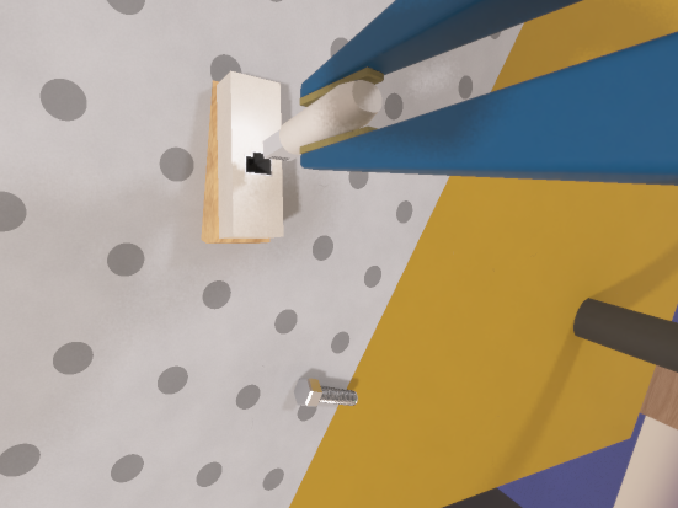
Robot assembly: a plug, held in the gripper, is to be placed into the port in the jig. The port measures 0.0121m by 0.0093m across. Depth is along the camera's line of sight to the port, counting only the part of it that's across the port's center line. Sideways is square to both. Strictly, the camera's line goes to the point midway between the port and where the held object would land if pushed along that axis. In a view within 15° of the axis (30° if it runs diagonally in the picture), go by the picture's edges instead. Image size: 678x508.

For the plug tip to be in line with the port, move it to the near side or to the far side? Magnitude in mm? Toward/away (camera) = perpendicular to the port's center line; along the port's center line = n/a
far side, 2.4 mm

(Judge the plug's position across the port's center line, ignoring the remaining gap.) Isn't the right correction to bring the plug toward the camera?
No

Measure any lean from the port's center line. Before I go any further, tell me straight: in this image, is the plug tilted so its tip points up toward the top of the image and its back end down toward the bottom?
No

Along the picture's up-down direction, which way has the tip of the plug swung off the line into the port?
Downward

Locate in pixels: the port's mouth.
(258, 165)

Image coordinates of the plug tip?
(276, 151)

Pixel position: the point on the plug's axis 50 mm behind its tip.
(362, 99)

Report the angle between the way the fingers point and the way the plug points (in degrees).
8.0°

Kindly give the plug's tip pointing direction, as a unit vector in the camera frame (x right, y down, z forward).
[-0.54, 0.11, 0.84]

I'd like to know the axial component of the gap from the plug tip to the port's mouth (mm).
21.2 mm

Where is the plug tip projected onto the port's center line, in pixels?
(283, 154)

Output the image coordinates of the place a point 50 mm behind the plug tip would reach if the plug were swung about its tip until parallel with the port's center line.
(363, 110)

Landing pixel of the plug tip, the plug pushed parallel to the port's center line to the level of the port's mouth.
(252, 163)
